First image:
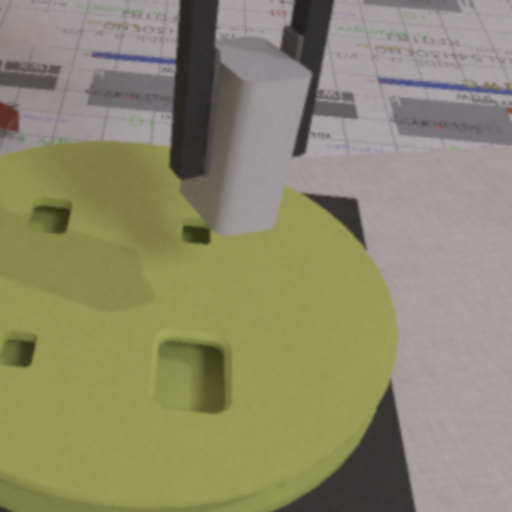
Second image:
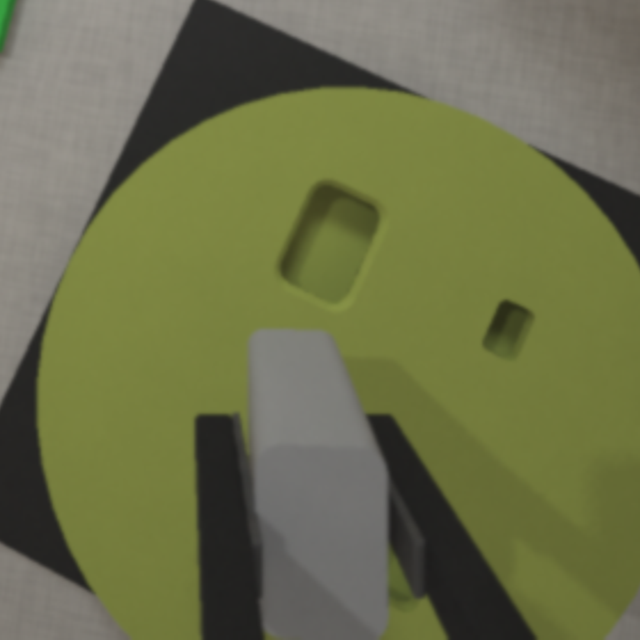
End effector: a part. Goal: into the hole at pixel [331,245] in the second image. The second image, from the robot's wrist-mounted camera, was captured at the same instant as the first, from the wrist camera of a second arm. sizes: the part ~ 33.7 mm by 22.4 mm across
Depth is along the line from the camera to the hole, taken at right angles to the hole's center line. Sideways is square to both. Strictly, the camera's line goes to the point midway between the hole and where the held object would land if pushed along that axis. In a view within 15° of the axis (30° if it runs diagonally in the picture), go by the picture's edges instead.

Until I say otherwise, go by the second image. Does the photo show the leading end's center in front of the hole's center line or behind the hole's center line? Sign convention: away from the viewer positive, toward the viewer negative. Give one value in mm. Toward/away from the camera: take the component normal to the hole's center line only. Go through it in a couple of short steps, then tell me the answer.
The second image: leading end at (292, 395), hole at (331, 245)
The first image: leading end at (225, 206), hole at (191, 369)
Let g be the gap along the axis, d the offset away from the second image's camera, and s the offset to the right in the second image
s ≈ -31.5 mm
In the second image it looks 17.1 mm out along the axis: 0.25 g + 0.92 d + 0.29 s = 17.1
In the first image it looks 56.3 mm out along the axis: 0.71 g + 0.32 d - 0.63 s = 56.3
Solving: g = 43.9 mm, d = 16.6 mm
=> 16.6

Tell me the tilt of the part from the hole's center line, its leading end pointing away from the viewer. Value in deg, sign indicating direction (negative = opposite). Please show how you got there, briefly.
Leading end at (292, 395)
50 mm back along its center line: (320, 542)
If it were straight, that would be at (330, 518)
The difference has a component of 16.9 px away from the viewer
At about 6.15 px/mm, that's 16.9 / 6.15 = 2.7 mm
Its back end leans asin(2.7 / 50) = 3° that way, so its leading end points toward the viewer
=> -3

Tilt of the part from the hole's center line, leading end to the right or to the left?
Right

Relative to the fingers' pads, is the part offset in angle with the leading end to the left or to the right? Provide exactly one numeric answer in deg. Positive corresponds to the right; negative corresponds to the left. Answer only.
5

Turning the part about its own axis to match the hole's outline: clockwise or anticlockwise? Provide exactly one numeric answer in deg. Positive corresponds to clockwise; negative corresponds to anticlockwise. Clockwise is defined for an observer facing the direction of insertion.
26

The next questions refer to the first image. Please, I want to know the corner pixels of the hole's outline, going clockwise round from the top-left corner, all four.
(159, 330), (226, 338), (226, 411), (154, 402)

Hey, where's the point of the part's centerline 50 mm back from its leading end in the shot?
(254, 58)

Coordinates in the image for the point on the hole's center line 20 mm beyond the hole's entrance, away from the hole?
(200, 327)

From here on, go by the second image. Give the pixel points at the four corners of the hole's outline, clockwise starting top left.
(320, 179), (388, 211), (342, 311), (275, 278)

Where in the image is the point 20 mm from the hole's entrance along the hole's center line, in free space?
(344, 257)

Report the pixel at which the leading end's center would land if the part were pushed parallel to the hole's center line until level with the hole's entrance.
(274, 338)

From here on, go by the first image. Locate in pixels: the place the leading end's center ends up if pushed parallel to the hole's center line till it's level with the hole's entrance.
(204, 304)
